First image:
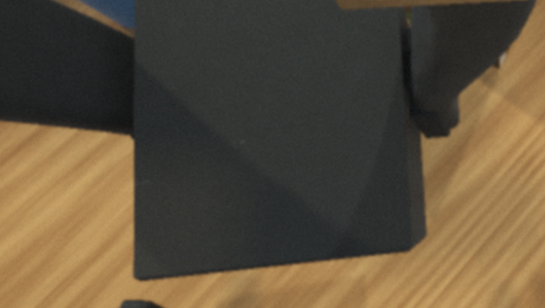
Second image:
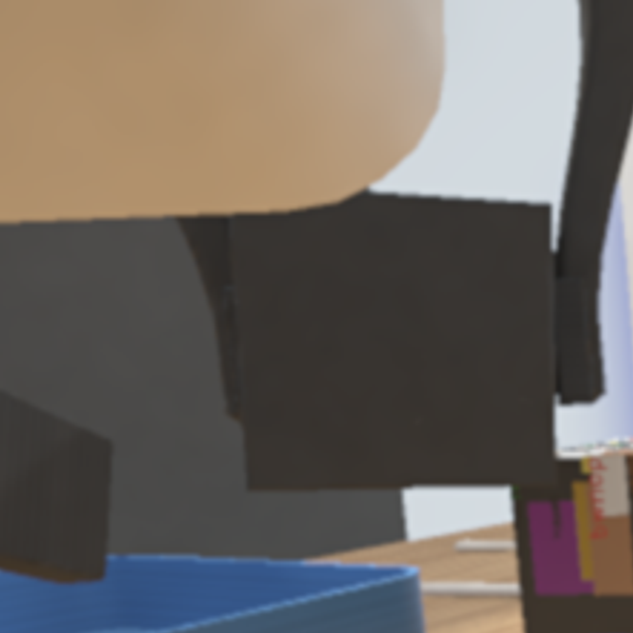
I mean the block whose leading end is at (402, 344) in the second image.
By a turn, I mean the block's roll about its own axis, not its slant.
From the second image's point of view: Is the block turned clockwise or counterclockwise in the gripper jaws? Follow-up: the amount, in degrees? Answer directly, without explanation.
clockwise, 4 degrees
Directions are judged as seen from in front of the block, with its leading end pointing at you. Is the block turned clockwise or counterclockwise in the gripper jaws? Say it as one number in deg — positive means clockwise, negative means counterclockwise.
4
